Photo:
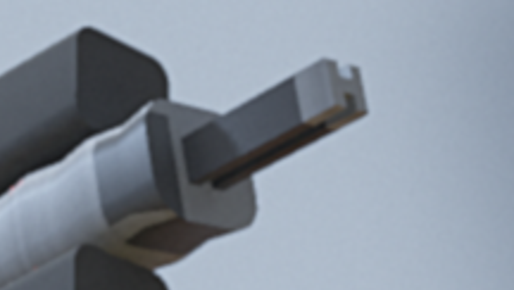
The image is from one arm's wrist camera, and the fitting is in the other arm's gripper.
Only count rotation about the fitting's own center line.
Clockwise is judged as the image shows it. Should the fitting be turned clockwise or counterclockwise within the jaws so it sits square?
clockwise
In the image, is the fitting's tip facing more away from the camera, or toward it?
toward
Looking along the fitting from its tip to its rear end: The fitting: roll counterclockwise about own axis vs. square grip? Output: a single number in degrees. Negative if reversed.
12
